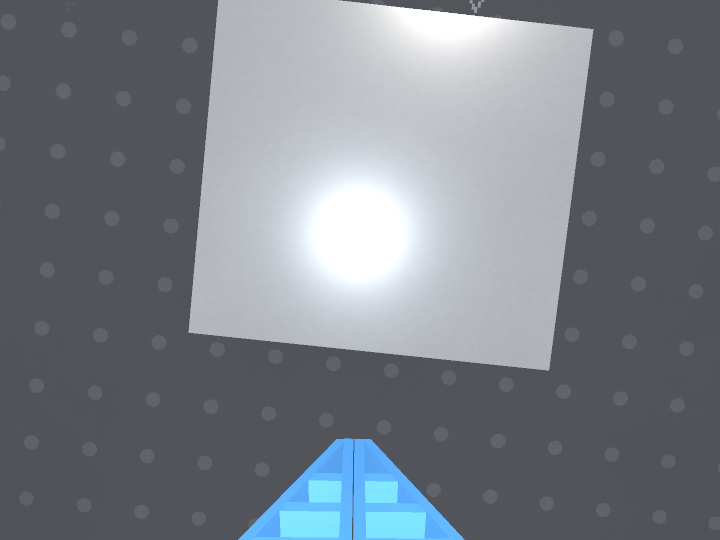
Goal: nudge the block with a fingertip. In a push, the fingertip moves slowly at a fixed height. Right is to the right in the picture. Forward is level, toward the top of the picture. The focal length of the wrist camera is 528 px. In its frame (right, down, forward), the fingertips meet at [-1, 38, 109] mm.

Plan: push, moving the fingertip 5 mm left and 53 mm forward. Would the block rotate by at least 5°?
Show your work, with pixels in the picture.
The push goes from [353, 455] to [327, 195].
In the picture, it goes mostly up.
The center of mass is at [377, 201].
The push's line passes left of the center of mass.
Pushing up, left of the center of mass, turns it clockwise.
Answer: Yes

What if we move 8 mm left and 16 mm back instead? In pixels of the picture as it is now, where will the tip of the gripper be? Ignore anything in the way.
[317, 530]
